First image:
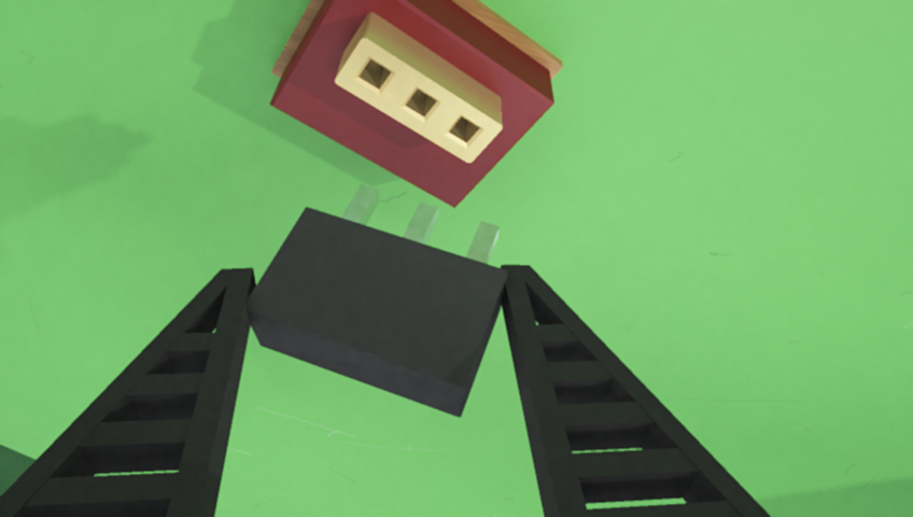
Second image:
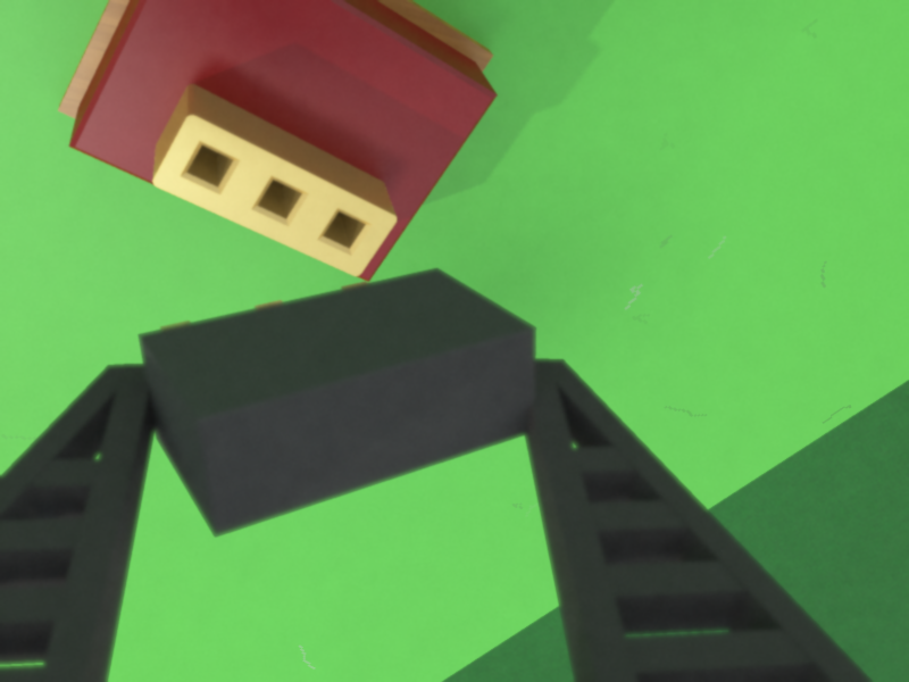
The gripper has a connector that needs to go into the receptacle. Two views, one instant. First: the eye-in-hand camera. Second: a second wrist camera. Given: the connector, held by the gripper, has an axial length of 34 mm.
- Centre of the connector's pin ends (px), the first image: x=428, y=210
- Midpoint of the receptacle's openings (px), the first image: x=420, y=105
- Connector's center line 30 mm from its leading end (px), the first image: x=362, y=346
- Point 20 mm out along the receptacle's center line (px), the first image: x=414, y=158
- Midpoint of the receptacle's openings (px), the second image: x=280, y=201
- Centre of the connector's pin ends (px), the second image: x=269, y=315
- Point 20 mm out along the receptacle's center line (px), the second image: x=290, y=267
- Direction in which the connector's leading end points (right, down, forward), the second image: [-0.51, -0.36, 0.78]
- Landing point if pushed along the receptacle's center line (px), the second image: x=255, y=194
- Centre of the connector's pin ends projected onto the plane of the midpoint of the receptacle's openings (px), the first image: x=437, y=112
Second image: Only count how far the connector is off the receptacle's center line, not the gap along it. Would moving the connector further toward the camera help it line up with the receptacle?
No
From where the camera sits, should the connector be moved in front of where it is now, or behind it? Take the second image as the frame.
behind
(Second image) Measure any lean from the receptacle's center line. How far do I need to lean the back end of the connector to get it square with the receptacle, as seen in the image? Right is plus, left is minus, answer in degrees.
-18°
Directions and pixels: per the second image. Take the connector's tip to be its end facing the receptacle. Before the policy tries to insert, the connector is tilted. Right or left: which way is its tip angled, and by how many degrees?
Left, 18 degrees
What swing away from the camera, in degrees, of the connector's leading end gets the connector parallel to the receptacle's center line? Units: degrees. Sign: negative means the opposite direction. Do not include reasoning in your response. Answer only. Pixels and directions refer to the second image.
-11
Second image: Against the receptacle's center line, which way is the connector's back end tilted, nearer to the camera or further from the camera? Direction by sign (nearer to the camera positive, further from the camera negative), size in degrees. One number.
11
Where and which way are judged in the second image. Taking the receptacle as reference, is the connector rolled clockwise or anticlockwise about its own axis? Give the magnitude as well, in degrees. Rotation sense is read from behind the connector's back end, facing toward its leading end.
Anticlockwise, 31°
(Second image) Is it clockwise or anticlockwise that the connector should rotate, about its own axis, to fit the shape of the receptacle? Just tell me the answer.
Clockwise
